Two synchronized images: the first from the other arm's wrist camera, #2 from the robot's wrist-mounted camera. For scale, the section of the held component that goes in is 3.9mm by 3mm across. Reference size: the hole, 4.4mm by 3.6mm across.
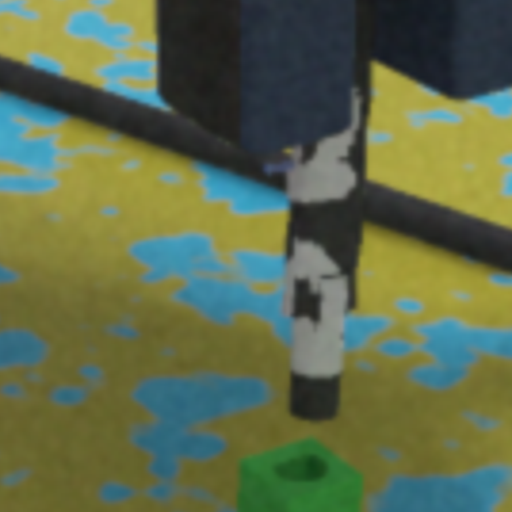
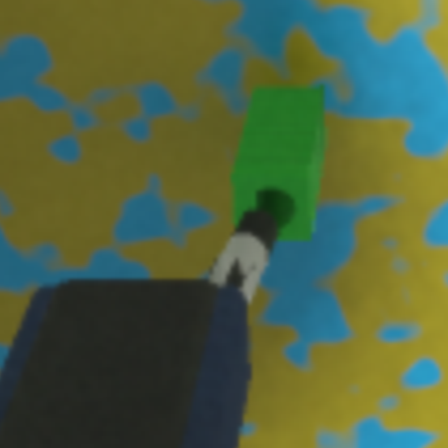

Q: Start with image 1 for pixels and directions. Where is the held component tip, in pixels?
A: [313, 413]
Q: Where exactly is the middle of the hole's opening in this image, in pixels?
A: [300, 467]
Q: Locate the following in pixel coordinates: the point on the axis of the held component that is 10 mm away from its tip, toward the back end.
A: [320, 286]
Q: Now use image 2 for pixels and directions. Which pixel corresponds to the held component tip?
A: [257, 228]
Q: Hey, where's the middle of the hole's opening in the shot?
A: [271, 208]
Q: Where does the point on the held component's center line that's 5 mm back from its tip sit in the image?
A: [239, 266]
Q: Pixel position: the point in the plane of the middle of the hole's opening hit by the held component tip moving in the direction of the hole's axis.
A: [264, 195]
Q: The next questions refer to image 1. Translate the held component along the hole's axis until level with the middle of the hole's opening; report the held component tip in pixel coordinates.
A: [311, 459]
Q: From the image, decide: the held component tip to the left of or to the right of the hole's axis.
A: Right
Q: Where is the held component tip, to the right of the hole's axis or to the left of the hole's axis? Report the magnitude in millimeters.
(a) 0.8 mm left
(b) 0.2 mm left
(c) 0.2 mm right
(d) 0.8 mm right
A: d
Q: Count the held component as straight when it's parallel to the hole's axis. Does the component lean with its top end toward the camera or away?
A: away
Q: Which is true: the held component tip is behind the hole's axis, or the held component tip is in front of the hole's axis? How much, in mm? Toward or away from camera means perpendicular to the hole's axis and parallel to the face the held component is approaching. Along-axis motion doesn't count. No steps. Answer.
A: Behind, 1.3 mm
